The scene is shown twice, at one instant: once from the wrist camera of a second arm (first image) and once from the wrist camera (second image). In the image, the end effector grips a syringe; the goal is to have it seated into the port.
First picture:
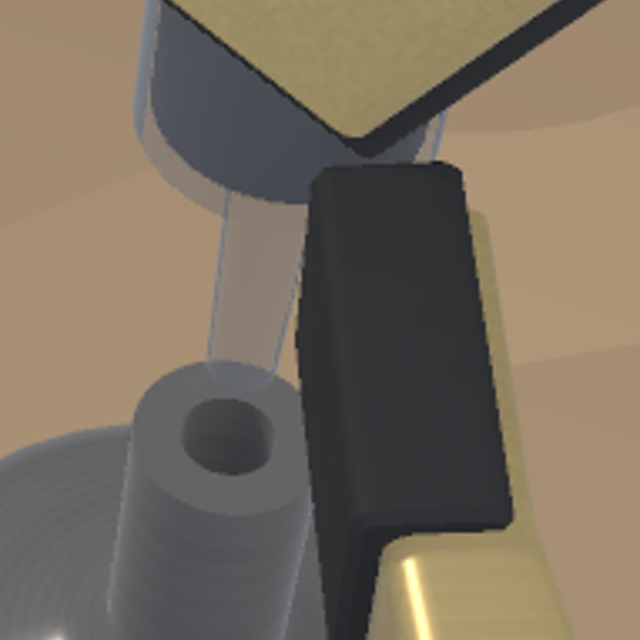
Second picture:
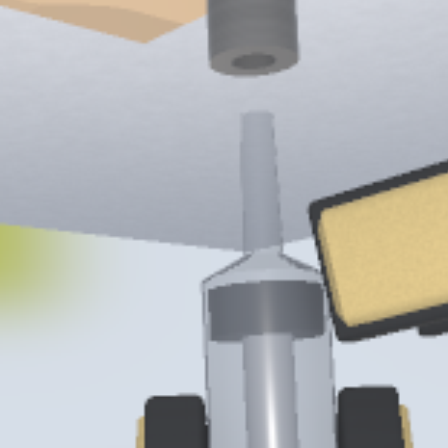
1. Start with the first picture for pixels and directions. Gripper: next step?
It's lined up and straight, so push it straight in.
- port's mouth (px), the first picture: (228, 436)
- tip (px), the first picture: (241, 364)
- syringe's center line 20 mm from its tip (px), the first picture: (283, 129)
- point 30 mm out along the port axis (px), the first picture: (291, 89)
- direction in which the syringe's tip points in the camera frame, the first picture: [0.00, 0.67, 0.74]
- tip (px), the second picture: (256, 115)
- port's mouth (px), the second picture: (254, 61)
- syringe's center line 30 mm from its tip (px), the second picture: (268, 351)
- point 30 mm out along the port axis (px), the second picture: (265, 296)
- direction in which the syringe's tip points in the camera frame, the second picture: [-0.04, -1.00, 0.06]
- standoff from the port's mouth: 7.0 mm
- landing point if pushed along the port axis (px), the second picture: (254, 61)
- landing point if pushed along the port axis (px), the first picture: (228, 436)
